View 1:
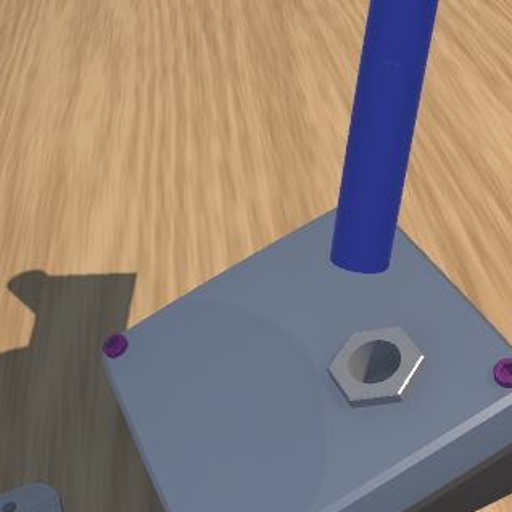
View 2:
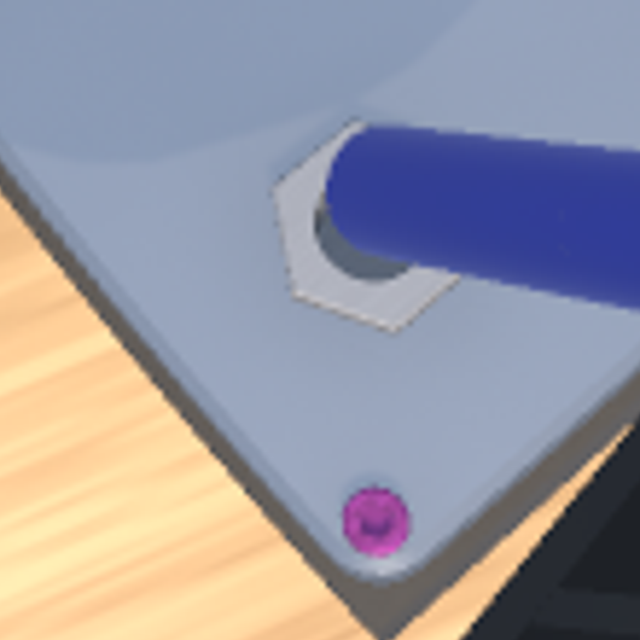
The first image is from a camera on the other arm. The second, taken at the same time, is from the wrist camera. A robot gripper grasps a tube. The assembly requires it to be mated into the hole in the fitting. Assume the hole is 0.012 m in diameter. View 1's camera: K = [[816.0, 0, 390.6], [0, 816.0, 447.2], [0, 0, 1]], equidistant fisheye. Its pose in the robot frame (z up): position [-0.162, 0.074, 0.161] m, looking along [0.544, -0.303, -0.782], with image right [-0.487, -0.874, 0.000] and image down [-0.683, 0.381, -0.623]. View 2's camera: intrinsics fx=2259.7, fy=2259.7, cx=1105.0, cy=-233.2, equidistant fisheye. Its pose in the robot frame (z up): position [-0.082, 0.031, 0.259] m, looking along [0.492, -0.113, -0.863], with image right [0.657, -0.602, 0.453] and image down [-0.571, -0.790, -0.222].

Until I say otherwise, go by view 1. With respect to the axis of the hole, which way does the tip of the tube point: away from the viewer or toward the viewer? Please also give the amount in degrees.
Toward, 18°
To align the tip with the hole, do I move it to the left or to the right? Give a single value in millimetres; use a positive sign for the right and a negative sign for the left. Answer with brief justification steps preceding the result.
Tip at [359, 261], hole at [374, 361]
Gap along the axis ≈ 30.5 mm
Pushed straight in, it lands at [393, 356]
Its miss has a component of 19.1 px to the right
Scale that way ≈ 4.55 px/mm
Offset = 19.1 / 4.55 = 4.2 mm
So: -4.2
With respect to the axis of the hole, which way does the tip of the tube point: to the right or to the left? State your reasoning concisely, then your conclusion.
Tip at [359, 261]
30 mm back along its center line: [385, 109]
If it were straight, that would be at [316, 139]
The difference has a component of 78.5 px to the right
At about 5.84 px/mm, that's 78.5 / 5.84 = 13.4 mm
Its back end leans asin(13.4 / 30) = 27° that way, so its tip points to the left
So: Left
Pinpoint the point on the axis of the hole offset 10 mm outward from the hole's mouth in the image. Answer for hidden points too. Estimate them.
[363, 333]
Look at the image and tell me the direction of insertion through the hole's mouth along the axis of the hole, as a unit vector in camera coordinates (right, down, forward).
[0.21, 0.51, 0.83]
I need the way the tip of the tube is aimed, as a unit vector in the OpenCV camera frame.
[-0.17, 0.81, 0.56]
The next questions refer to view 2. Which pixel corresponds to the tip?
[385, 190]
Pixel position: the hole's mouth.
[373, 222]
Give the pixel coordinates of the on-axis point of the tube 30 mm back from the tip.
[564, 219]
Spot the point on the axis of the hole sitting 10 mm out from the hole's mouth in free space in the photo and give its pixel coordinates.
[372, 199]
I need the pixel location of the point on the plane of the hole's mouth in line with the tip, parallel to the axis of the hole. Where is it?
[387, 262]
